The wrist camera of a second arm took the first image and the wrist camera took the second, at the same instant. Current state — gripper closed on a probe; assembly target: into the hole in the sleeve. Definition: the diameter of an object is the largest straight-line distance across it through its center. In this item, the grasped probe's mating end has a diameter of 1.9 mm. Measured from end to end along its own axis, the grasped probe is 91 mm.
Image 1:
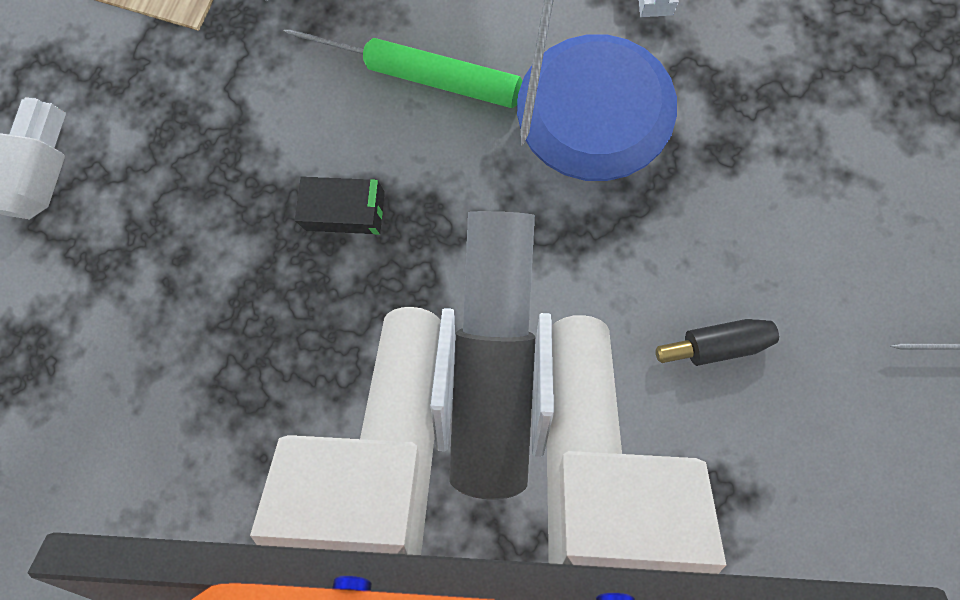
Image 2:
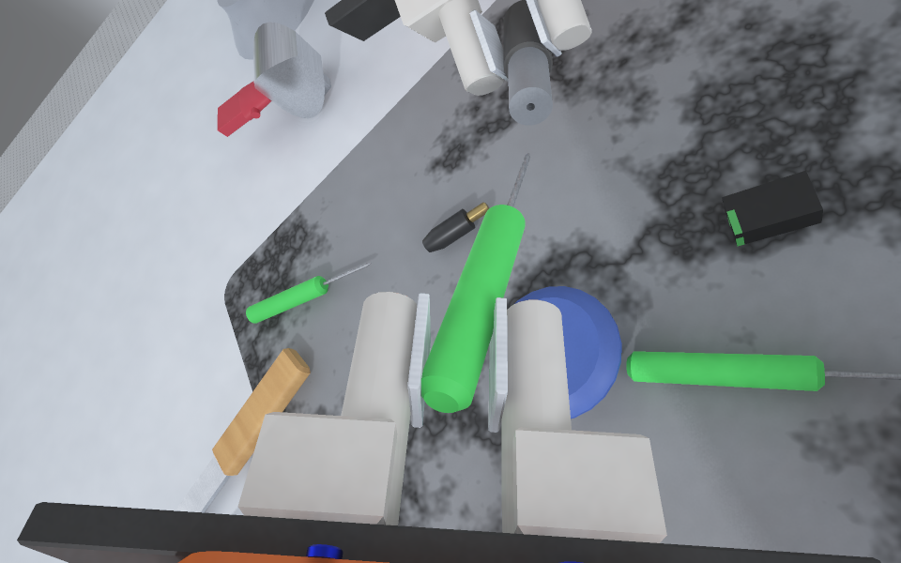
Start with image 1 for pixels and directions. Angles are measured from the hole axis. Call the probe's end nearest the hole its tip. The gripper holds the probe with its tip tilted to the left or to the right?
The tip is tilted to the left.

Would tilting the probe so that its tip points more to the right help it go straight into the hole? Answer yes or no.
yes

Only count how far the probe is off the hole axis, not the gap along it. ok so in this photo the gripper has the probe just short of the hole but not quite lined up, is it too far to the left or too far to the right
too far to the right

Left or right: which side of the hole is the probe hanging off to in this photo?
right

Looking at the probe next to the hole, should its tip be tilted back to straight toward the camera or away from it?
Its tip should be tilted back toward the camera.

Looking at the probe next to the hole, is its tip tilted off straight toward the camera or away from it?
Its tip is tilted off away from the camera.

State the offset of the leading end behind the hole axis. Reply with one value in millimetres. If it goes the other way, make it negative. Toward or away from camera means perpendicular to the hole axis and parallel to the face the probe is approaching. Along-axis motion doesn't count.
5.1

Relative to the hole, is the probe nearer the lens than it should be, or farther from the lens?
Farther
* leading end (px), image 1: [522, 145]
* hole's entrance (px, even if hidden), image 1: [501, 214]
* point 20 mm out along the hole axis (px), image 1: [506, 112]
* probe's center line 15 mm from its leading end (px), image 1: [536, 69]
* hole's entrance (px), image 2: [530, 106]
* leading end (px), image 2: [528, 152]
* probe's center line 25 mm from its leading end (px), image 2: [512, 199]
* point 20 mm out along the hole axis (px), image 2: [533, 146]
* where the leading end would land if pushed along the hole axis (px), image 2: [527, 124]
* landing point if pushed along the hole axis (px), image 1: [518, 216]

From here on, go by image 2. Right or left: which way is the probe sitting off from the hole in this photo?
left

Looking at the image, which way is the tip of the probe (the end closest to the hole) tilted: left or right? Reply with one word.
right

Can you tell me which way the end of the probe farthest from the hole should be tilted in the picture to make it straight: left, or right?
Right
